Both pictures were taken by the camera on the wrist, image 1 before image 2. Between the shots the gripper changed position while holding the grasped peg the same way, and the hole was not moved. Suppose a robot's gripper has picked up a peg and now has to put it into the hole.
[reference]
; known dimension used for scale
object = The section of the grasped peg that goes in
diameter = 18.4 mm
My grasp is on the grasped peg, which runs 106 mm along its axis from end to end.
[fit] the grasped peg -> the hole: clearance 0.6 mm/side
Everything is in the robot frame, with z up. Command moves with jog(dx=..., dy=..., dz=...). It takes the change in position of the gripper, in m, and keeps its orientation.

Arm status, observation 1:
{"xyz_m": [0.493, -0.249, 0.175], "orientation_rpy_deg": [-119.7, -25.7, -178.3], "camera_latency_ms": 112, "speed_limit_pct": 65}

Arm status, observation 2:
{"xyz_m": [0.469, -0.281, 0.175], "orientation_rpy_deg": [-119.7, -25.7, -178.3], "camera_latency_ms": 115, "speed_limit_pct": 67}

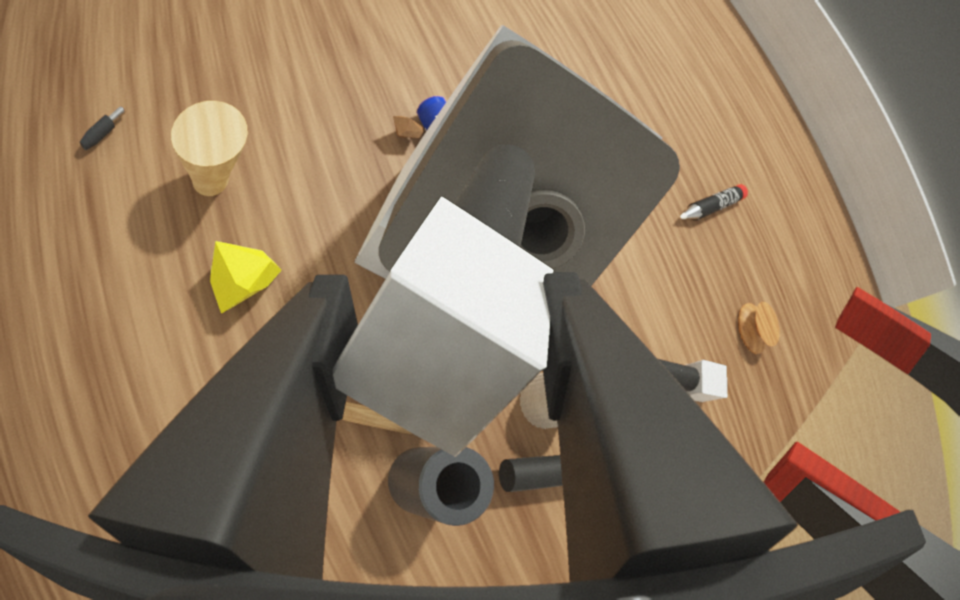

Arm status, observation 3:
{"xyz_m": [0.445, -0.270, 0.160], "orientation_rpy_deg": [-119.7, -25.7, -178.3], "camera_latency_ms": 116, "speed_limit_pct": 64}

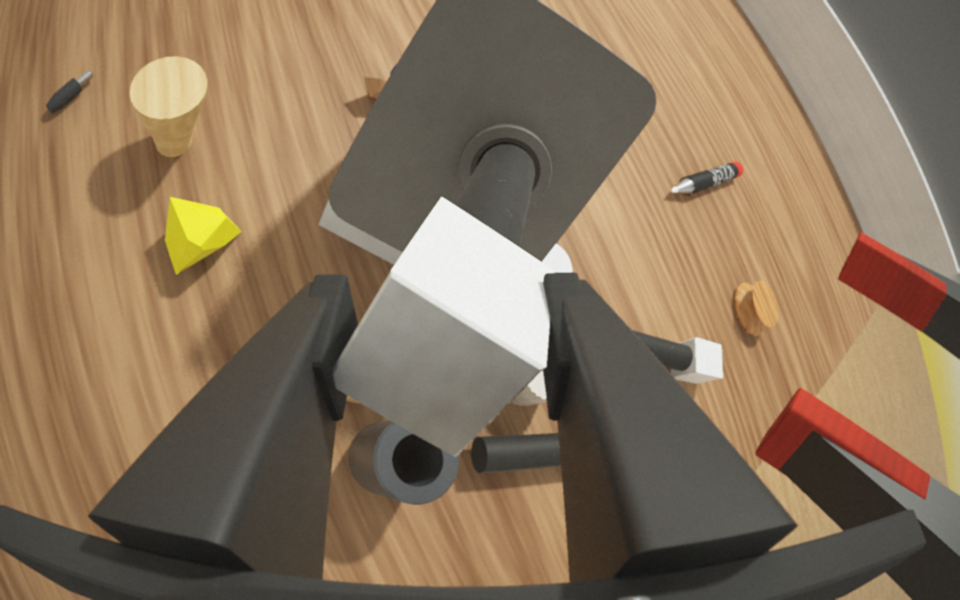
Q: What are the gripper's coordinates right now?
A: [0.445, -0.270, 0.160]

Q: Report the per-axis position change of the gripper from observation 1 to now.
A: [-0.048, -0.021, -0.015]
